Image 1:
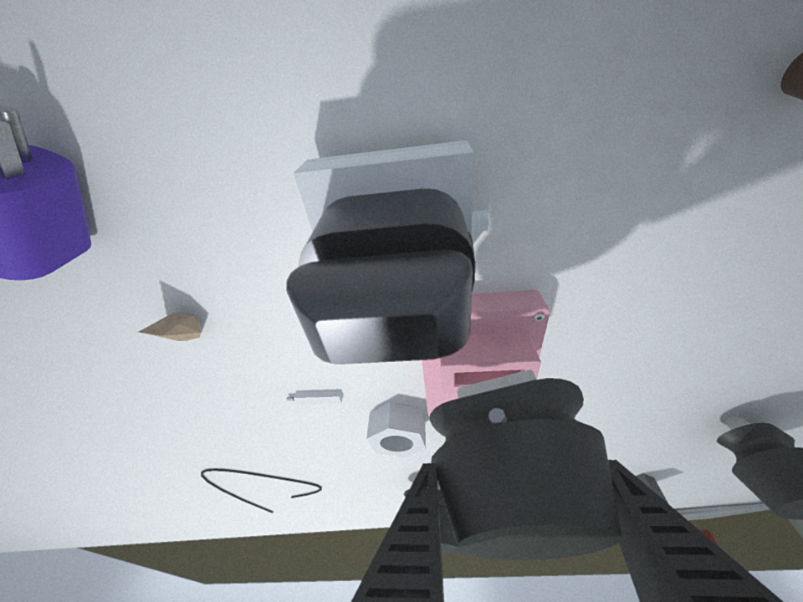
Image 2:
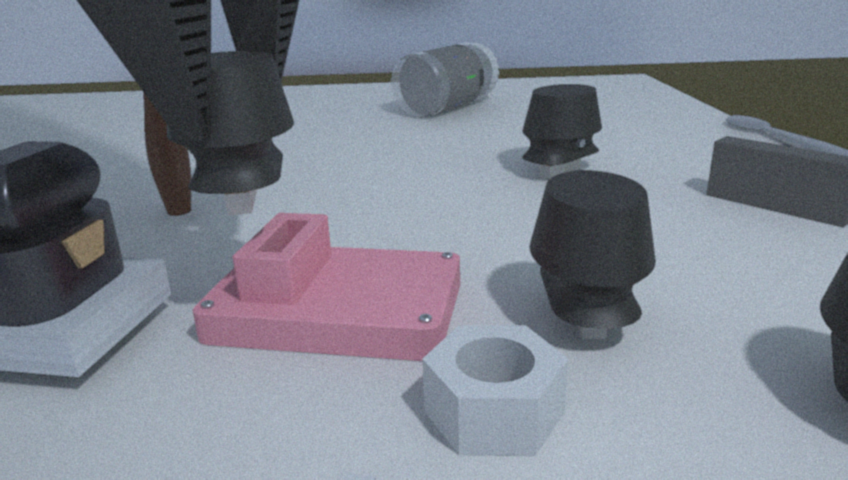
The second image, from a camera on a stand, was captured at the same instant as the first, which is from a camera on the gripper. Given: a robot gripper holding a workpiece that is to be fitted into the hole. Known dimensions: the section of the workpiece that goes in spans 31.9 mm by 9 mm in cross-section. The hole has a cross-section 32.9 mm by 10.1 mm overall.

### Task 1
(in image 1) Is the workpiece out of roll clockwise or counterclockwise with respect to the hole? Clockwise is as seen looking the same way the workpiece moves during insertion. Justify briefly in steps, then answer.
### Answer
Across its tip, its midline runs from (461,393) to (532,375)
Matched to the hole, that would run from (459,386) to (533,383)
So it's rolled about 20° counterclockwise
Final answer: Counterclockwise
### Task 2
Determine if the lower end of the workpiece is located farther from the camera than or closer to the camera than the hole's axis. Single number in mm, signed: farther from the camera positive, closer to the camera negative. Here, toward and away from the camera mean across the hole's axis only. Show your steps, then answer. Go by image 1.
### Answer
Image 1: tip at (496,384), hole at (489,378)
Image 2: tip at (243,200), hole at (283,233)
Let g be the gap along the axis, d the offset away from image 1's camera, and s the offset to the right in image 1
s ≈ 2.4 mm
In image 1 it looks 2.9 mm out along the axis: 0.81 g + 0.58 d - 0.01 s = 2.9
In image 2 it looks -13.3 mm across the axis (right is positive): 0.97 d + 0.23 s = -13.3
Solving: g = 13.8 mm, d = -14.3 mm
Final answer: -14.3
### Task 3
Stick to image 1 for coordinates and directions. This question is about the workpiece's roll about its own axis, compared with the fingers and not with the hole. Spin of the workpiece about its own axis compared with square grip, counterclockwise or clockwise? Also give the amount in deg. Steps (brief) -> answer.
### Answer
Across its tip, its midline runs from (461,393) to (532,375)
Square in the fingers, that would run from (459,386) to (533,383)
So it's rolled about 20° counterclockwise
Final answer: Counterclockwise, 20 degrees
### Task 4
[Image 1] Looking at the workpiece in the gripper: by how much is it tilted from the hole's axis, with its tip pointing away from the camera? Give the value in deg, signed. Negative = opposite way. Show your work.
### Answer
If it were straight, the workpiece would be seen about 55° from end-on
It's seen about 55° from end-on
Its back end leans 55 - 55 = 0°
Final answer: 0
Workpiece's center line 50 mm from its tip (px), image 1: (530,526)
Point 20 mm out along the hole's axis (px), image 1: (497,416)
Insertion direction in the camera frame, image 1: [0.03, -0.63, 0.77]
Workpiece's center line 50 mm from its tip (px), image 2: (223,71)
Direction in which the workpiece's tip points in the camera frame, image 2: [0.03, 0.92, 0.40]
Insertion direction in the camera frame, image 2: [0.03, 0.92, 0.40]
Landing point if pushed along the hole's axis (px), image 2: (248,232)
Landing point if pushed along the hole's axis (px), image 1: (490,359)
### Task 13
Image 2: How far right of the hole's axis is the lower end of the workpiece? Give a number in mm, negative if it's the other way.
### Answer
-13.2
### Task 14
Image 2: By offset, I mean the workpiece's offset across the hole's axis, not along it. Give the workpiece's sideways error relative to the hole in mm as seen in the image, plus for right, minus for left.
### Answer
-13.2 mm
